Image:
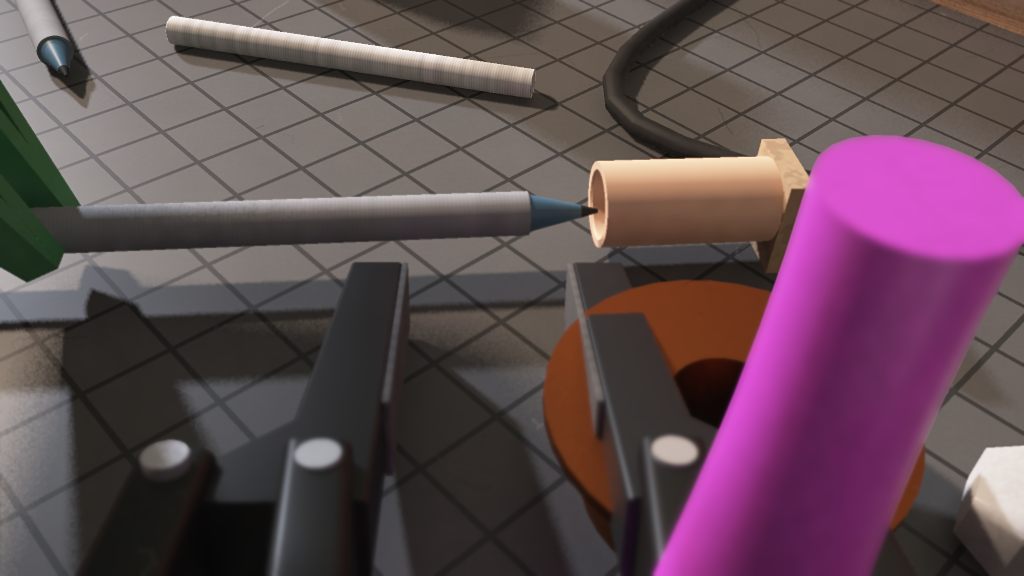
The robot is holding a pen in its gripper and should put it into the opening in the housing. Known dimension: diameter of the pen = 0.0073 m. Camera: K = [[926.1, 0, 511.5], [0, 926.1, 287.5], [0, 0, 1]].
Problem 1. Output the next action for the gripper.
It's lined up and straight, so slide it straight in.
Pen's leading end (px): [597, 210]
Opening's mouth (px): [597, 204]
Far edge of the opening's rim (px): [590, 205]
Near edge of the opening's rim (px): [604, 204]
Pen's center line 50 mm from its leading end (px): [293, 221]
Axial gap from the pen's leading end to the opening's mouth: 0.2 mm
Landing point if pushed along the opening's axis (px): [598, 210]
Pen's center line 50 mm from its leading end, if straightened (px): [292, 221]
